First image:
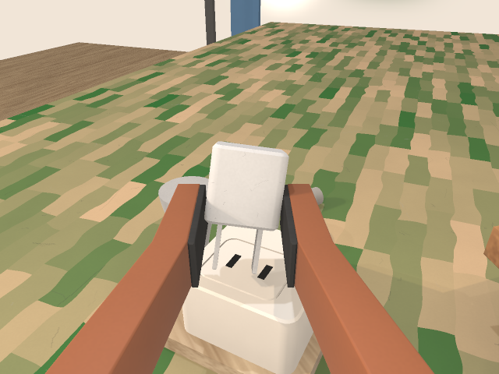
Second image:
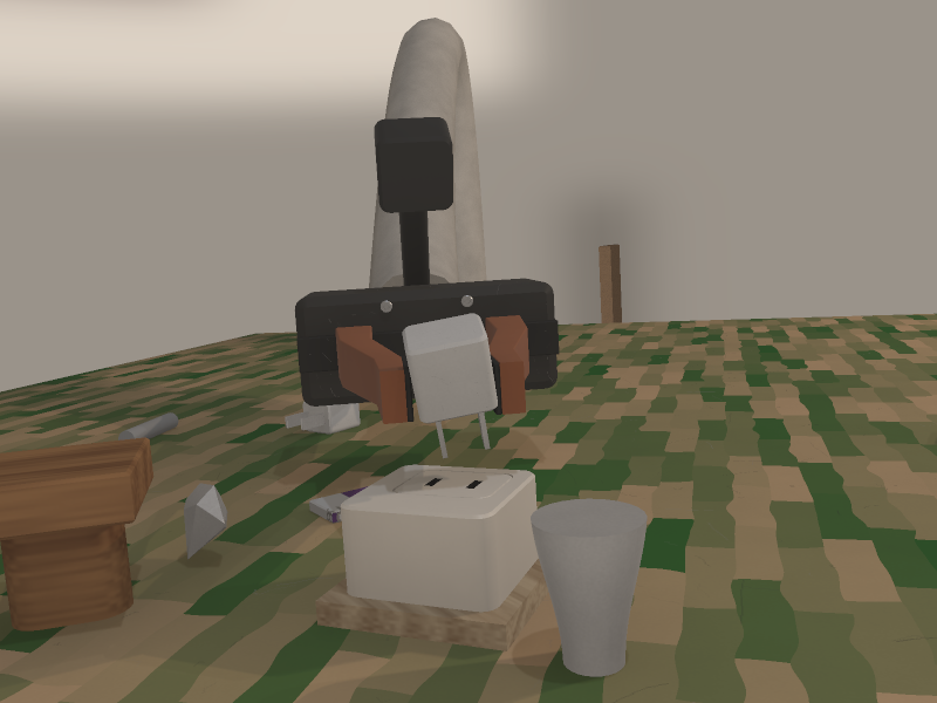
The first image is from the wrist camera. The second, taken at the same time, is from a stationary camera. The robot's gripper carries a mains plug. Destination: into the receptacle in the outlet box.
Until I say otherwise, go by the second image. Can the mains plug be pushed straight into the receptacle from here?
No. Swing the mains plug's upper end 6° right and 20° away from the camera, pivoting on its tip. Twist it 28° clockwise, as seen from its upper end. Move the mains plug 4.0 mm left and 10.0 mm towards the camera. Then slide it straight in.
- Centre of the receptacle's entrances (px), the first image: (249, 266)
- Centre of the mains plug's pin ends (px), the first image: (234, 268)
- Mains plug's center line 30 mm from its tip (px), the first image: (246, 177)
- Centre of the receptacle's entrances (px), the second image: (453, 483)
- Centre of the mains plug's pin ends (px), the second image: (465, 448)
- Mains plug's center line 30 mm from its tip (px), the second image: (448, 361)
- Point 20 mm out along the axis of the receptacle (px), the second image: (449, 415)
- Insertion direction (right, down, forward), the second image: [0.06, 0.99, 0.13]
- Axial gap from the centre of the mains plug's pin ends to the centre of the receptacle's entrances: 7.4 mm
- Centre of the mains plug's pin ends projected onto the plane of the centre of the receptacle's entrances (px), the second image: (466, 472)
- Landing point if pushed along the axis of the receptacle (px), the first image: (234, 285)
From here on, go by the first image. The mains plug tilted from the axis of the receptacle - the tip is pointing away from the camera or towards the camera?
Towards
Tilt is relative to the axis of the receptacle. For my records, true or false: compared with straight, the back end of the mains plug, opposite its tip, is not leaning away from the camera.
False
